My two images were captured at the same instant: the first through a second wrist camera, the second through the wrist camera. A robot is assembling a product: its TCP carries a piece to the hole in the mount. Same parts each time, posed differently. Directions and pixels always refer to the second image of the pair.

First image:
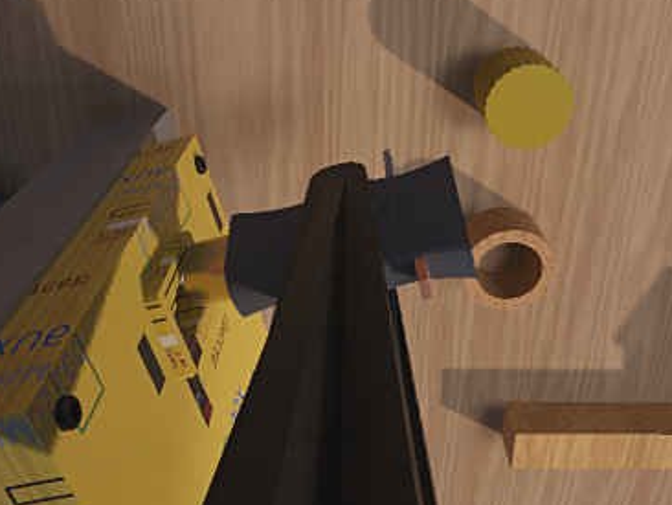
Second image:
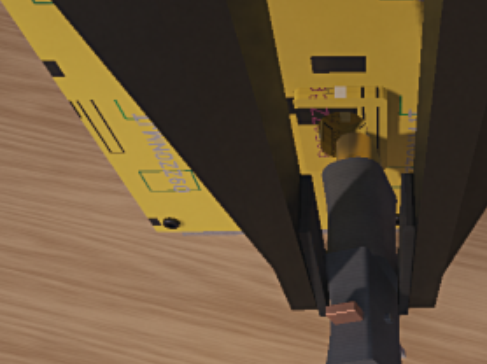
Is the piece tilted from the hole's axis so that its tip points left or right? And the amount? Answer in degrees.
Left, 2°
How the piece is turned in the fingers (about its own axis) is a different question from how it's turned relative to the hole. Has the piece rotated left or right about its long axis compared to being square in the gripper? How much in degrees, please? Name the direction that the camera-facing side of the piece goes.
Left, 16°
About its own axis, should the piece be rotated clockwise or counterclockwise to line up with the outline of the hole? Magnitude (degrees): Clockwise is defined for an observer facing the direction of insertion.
Clockwise, 16°
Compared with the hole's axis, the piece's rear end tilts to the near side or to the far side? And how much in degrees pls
Near side, 2°
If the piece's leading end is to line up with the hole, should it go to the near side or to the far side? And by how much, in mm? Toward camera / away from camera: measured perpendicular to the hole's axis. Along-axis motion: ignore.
Near side, 3 mm
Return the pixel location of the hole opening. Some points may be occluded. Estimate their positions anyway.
[343, 137]
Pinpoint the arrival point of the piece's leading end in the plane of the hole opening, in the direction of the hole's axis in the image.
[359, 148]

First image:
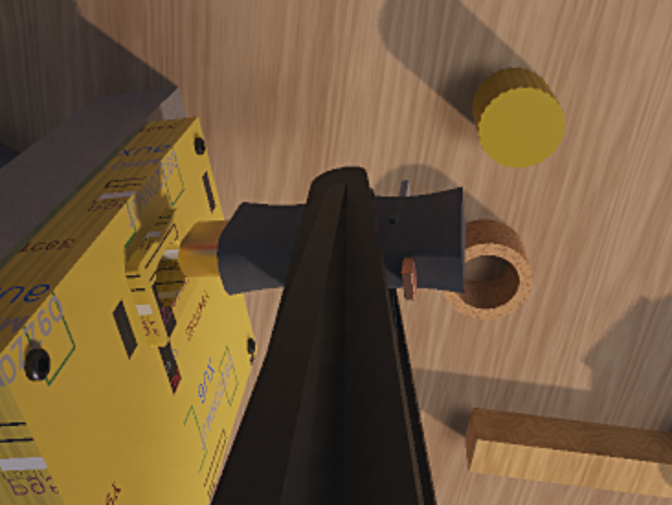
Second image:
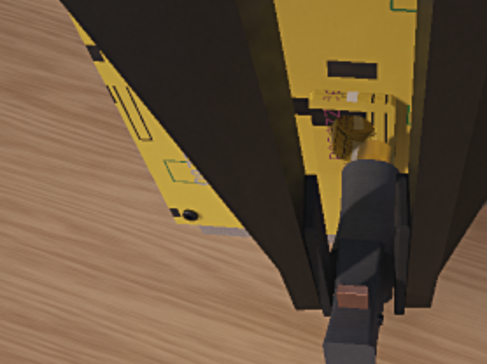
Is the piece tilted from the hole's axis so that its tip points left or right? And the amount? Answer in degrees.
0°
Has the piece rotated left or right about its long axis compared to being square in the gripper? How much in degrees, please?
Right, 1°
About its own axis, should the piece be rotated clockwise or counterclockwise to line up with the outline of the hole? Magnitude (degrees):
0°
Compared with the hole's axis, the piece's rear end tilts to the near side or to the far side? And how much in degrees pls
Near side, 4°
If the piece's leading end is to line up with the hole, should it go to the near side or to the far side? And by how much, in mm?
Far side, 1 mm
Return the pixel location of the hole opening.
[353, 141]
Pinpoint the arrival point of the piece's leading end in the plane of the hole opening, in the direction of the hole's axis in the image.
[377, 141]

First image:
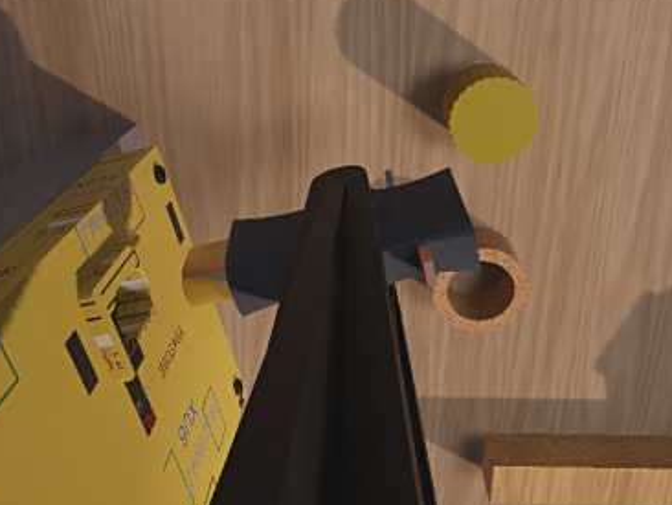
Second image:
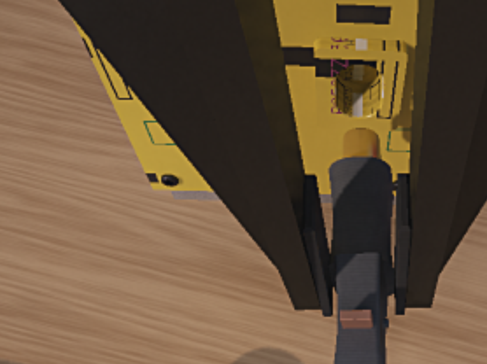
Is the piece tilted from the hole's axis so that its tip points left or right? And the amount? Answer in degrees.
0°
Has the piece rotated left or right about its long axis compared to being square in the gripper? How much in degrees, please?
Left, 3°
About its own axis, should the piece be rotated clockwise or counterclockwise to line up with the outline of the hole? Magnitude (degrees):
Clockwise, 8°
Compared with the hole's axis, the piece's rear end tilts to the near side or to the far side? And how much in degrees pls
Far side, 2°
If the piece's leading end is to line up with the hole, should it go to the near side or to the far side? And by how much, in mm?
Near side, 4 mm
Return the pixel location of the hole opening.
[359, 93]
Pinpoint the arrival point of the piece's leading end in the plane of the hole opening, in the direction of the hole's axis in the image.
[361, 106]

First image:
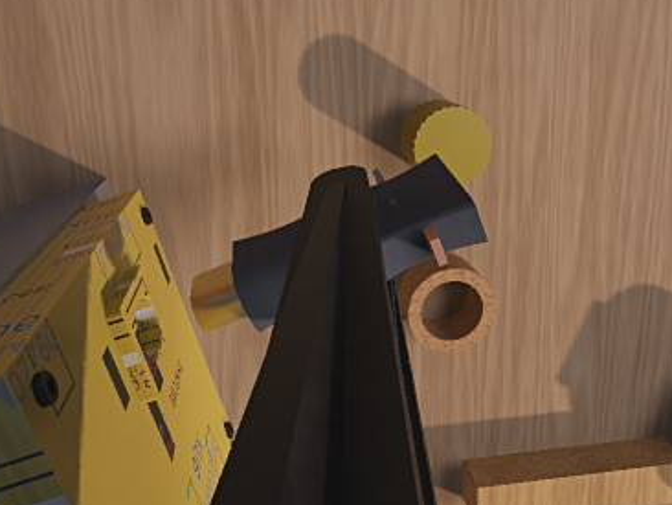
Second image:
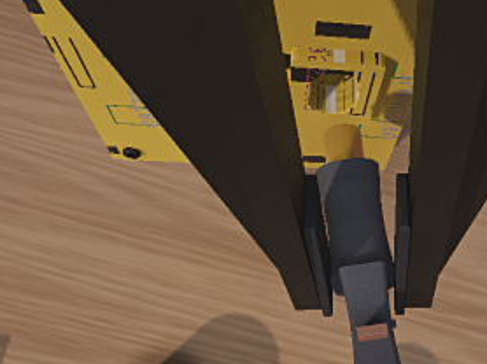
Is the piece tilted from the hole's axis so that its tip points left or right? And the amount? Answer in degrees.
Left, 7°
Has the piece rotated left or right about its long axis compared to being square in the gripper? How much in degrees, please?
0°
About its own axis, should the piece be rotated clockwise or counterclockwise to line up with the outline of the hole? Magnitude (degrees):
Clockwise, 9°
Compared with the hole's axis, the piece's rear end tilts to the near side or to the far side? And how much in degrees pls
Near side, 2°
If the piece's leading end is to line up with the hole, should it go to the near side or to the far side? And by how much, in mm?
Far side, 1 mm
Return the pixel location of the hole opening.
[333, 95]
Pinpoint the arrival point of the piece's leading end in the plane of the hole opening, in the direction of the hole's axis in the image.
[341, 93]

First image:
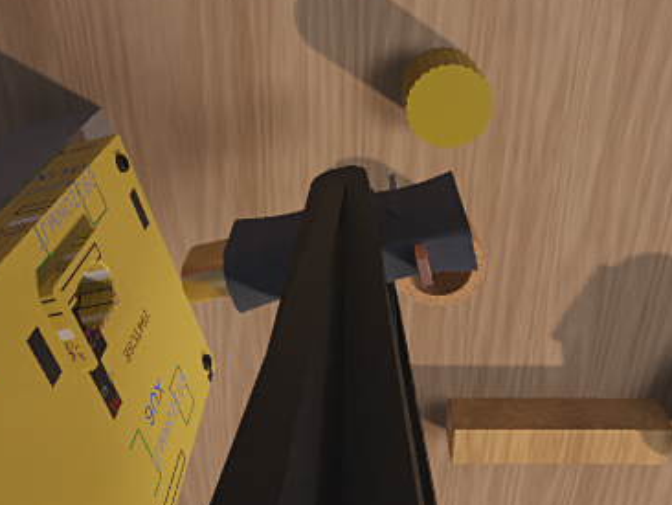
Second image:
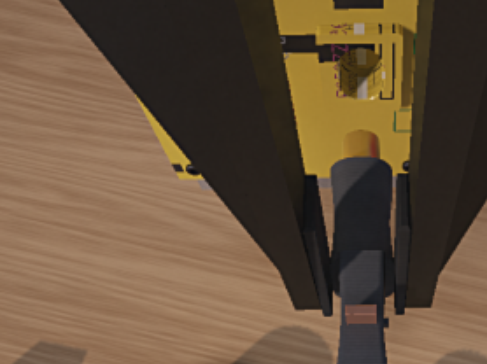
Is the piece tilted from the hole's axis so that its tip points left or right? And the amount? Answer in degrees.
0°
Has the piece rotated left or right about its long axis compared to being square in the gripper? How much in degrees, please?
0°
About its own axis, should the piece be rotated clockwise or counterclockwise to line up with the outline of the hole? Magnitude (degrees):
0°
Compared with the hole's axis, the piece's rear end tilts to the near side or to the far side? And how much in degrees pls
0°
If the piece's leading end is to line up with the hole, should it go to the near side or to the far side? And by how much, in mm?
0 mm
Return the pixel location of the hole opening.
[361, 76]
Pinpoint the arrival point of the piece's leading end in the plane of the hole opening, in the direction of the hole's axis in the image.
[361, 76]
